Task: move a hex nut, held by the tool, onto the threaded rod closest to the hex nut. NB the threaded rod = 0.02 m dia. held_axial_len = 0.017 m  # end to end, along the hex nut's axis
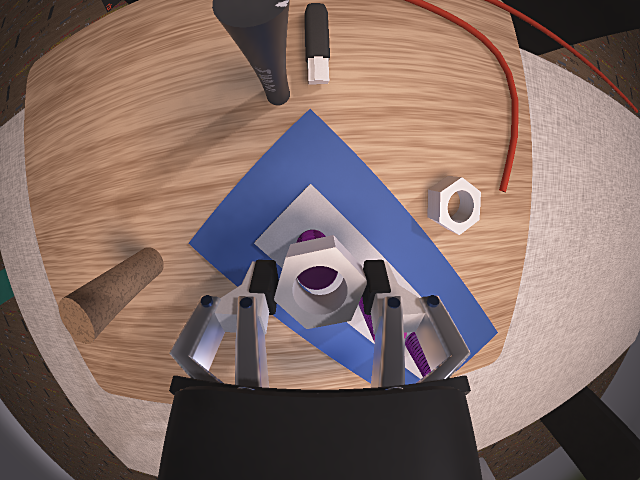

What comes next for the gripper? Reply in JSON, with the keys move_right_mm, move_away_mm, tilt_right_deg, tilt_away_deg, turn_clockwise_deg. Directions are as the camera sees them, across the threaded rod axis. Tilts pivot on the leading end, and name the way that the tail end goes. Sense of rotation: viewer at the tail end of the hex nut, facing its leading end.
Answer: {"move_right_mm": -1.1, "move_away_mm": 0.3, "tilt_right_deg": 4, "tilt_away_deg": 0, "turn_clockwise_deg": 0}
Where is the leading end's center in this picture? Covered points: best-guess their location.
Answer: (320, 273)
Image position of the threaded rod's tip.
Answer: (317, 271)
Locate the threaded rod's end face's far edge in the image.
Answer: (320, 289)
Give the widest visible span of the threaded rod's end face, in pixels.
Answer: 40
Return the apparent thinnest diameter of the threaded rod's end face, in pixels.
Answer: 36
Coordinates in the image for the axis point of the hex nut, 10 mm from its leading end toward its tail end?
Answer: (320, 283)
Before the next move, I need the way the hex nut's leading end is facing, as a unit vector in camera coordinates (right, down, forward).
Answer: [0.00, -0.28, 0.96]
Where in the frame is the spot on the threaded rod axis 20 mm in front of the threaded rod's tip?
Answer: (320, 291)
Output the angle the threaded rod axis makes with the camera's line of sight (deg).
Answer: 22.9
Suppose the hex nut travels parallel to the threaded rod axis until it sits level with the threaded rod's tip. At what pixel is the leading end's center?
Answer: (319, 270)
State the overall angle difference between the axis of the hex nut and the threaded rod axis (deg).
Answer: 4.5
